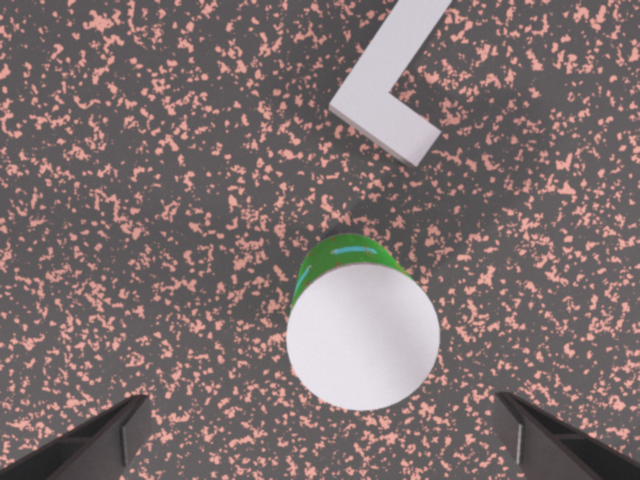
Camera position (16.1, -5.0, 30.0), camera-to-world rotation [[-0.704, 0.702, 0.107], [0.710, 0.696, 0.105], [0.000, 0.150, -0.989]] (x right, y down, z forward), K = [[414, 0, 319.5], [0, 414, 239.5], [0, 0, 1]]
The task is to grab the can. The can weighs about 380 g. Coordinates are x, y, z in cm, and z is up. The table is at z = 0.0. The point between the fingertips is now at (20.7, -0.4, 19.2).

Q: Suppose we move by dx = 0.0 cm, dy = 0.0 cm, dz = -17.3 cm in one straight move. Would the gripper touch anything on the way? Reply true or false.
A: true

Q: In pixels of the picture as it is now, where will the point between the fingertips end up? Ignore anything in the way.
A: (320, 271)

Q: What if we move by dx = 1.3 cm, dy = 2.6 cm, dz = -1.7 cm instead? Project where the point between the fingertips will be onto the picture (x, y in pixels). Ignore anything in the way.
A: (348, 457)

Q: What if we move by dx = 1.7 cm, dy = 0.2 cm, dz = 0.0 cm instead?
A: (285, 453)
